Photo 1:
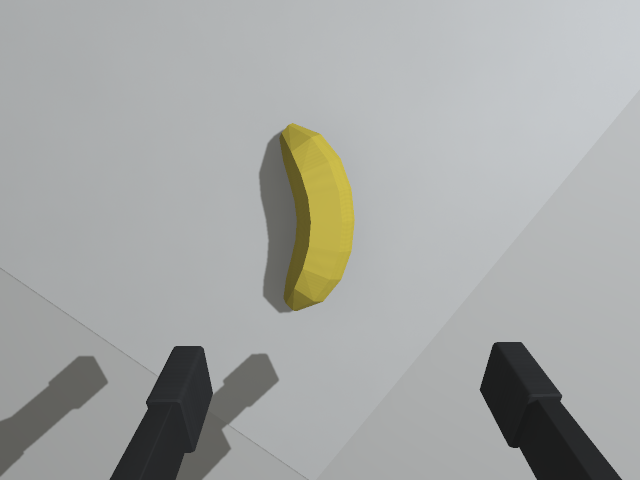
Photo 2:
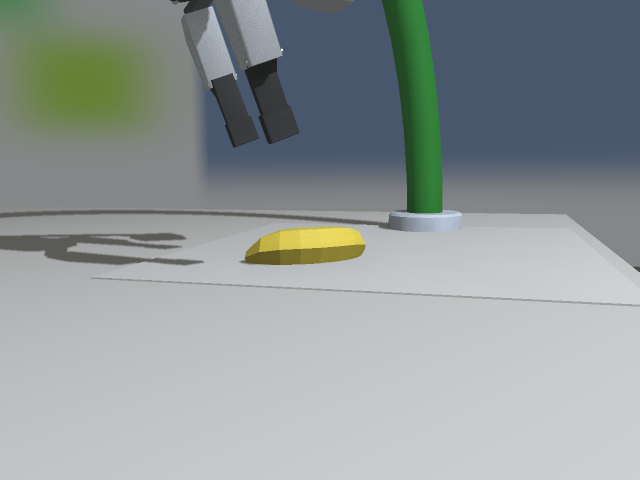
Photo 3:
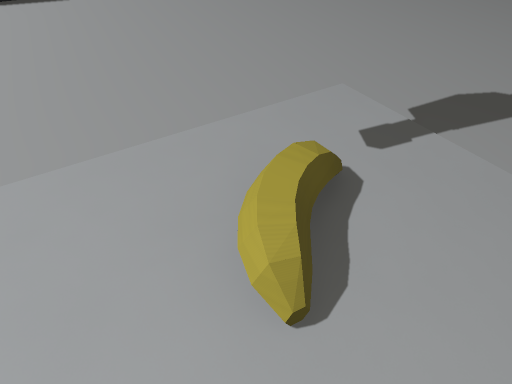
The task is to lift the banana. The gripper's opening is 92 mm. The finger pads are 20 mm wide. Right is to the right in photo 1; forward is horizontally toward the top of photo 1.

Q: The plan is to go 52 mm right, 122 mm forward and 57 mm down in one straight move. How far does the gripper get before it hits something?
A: All the way
